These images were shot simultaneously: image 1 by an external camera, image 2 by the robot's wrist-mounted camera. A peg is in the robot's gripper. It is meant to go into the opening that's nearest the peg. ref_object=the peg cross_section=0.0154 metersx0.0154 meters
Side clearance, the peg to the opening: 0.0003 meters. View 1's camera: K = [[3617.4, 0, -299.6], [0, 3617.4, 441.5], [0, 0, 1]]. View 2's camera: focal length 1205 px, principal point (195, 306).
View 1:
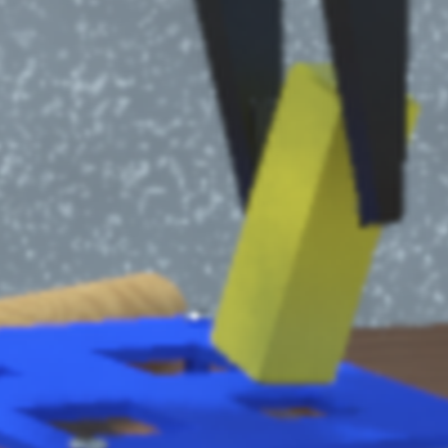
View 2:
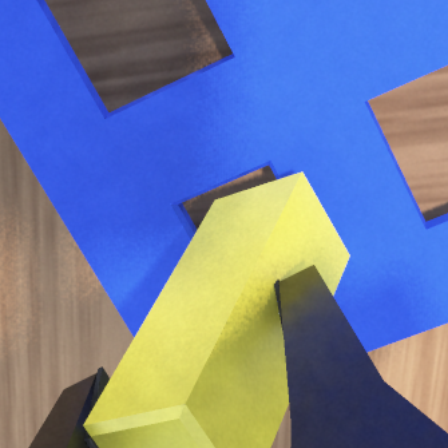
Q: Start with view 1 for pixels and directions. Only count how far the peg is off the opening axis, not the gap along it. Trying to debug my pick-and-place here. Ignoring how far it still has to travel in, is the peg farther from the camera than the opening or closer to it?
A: Farther
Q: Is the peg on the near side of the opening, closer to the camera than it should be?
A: No
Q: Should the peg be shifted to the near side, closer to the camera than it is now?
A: Yes
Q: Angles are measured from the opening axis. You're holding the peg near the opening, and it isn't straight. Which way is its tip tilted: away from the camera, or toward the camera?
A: away
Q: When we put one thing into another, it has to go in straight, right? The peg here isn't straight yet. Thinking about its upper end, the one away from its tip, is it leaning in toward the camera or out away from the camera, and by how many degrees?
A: In toward the camera, 10 degrees.
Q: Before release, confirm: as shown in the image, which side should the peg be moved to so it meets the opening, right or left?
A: Right
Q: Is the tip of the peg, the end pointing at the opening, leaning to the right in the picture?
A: No
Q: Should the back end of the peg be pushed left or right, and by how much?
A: Left, 12°
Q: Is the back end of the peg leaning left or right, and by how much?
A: Right, 12°
